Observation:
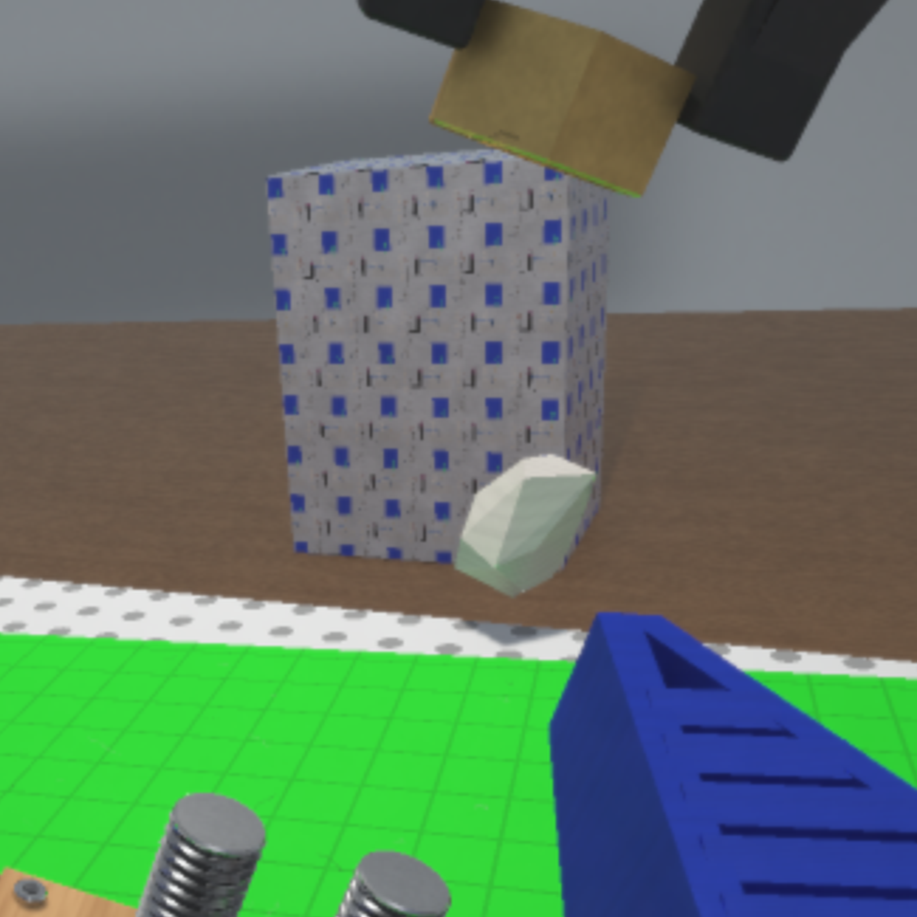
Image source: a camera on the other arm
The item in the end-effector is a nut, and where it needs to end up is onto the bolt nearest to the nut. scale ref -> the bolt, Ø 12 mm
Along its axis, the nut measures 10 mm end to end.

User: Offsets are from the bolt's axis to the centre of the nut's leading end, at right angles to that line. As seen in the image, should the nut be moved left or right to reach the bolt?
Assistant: Left

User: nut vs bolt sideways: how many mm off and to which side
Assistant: 5.9 mm, right

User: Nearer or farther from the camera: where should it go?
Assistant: nearer

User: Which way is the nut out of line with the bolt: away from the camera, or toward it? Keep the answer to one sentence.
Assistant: It is out of line away from the camera.
